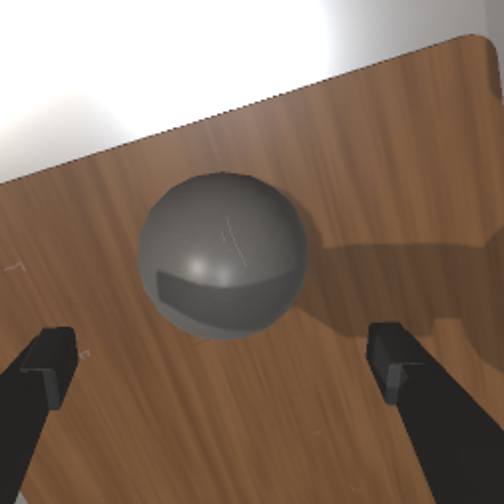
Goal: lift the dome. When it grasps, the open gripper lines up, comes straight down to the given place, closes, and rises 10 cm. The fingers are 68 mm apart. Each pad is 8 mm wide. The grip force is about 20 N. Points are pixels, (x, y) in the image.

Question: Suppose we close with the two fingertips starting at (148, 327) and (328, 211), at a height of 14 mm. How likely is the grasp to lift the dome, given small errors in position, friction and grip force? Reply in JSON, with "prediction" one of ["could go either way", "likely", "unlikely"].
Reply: {"prediction": "could go either way"}
